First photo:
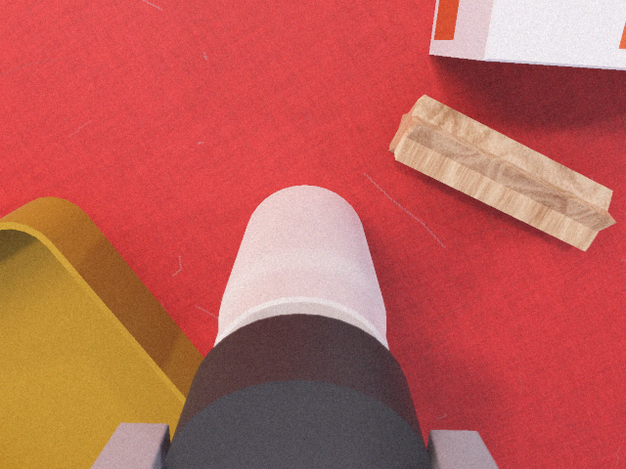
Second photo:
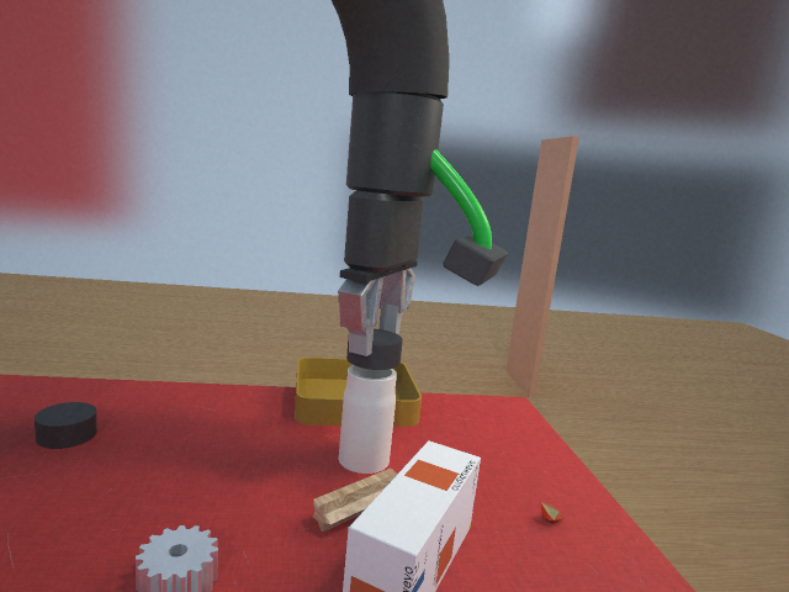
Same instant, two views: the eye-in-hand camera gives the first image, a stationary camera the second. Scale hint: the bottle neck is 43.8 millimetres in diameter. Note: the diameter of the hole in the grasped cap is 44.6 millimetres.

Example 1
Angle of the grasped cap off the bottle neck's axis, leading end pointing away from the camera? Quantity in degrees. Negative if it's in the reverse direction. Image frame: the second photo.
0
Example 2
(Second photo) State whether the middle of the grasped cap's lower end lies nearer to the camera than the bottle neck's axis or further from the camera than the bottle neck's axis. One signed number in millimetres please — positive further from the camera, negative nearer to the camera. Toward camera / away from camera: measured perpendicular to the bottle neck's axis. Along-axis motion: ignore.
0.0
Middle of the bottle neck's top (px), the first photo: (301, 380)
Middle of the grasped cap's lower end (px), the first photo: (300, 409)
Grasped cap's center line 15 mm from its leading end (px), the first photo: (298, 463)
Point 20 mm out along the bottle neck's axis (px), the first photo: (299, 443)
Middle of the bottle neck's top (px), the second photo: (372, 370)
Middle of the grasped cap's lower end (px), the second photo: (373, 360)
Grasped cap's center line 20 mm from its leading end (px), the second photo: (375, 338)
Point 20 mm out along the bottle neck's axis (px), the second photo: (374, 349)
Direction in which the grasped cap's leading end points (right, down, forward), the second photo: [-0.10, 0.97, 0.22]
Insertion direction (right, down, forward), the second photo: [-0.10, 0.97, 0.22]
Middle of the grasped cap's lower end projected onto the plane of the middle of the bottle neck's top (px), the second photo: (372, 370)
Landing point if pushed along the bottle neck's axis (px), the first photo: (301, 380)
